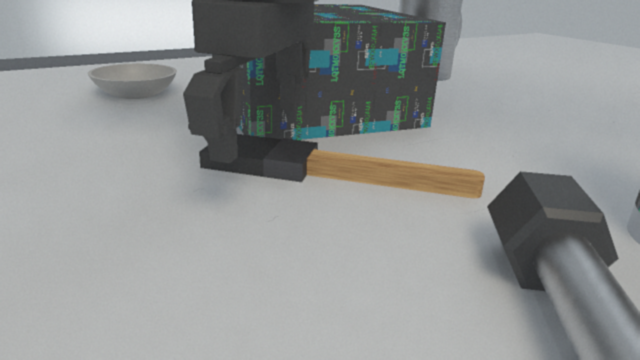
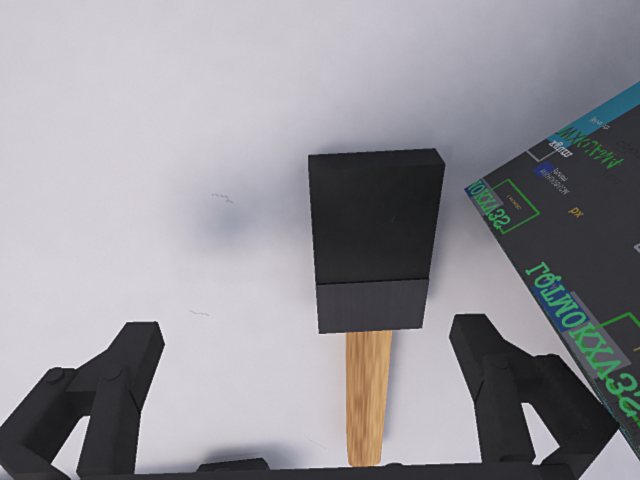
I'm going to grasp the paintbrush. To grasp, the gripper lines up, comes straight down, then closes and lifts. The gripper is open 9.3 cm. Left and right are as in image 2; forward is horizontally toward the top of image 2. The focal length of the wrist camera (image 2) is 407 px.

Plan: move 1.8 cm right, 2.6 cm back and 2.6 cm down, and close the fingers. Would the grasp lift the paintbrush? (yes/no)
yes

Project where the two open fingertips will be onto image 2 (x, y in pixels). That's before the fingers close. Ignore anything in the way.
(238, 326) and (463, 321)
